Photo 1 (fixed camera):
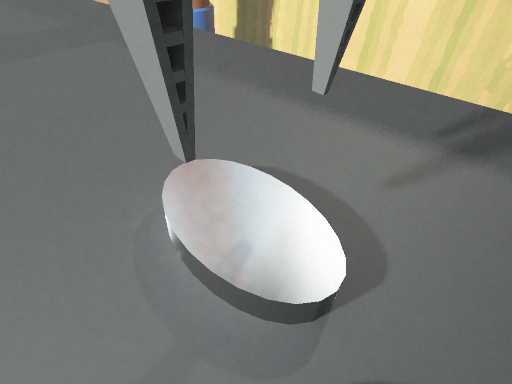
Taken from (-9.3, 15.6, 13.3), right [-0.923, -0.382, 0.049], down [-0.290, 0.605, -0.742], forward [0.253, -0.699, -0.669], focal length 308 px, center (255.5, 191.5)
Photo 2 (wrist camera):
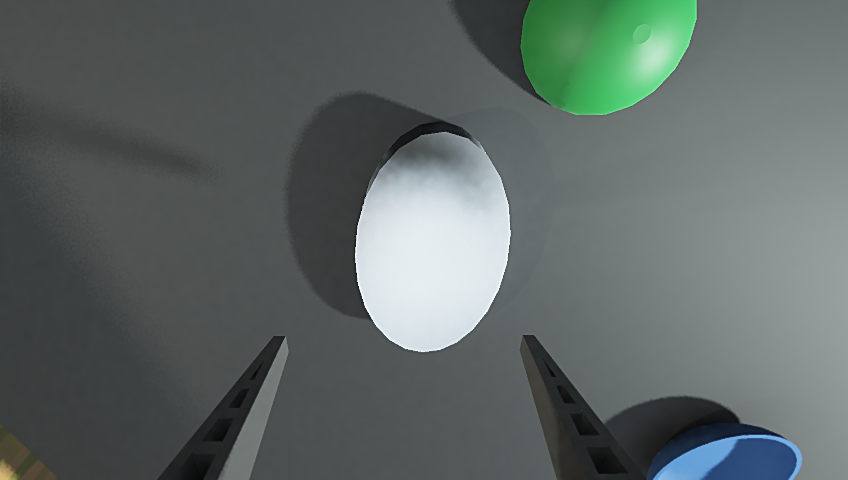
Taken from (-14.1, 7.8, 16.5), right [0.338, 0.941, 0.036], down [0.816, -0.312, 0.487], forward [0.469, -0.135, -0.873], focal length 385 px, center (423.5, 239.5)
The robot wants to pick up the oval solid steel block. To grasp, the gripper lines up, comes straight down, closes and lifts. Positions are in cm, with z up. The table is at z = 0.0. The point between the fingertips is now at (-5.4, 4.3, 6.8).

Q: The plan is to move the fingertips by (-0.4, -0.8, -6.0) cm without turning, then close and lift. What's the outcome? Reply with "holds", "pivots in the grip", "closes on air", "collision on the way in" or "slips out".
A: collision on the way in

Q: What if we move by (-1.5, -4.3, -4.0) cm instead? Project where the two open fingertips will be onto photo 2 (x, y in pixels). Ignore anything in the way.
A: (203, 278) and (391, 278)

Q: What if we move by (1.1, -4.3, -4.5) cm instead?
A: (243, 316) and (412, 315)

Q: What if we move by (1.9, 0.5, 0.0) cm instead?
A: (327, 377) and (546, 375)

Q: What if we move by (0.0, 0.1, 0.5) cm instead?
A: (284, 354) and (526, 353)

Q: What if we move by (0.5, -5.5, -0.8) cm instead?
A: (168, 377) and (379, 375)

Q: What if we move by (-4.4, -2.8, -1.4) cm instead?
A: (151, 243) and (397, 245)
